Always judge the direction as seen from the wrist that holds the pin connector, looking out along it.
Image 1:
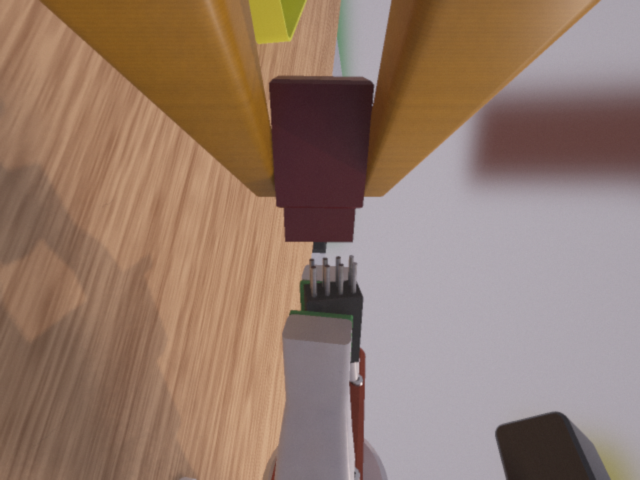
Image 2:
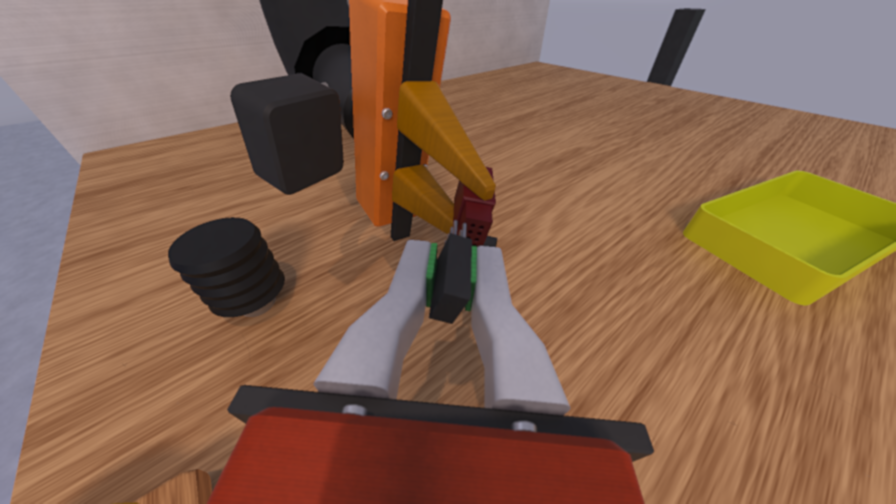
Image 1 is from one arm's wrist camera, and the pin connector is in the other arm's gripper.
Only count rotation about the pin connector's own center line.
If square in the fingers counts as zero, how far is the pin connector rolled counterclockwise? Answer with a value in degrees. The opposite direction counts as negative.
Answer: -17
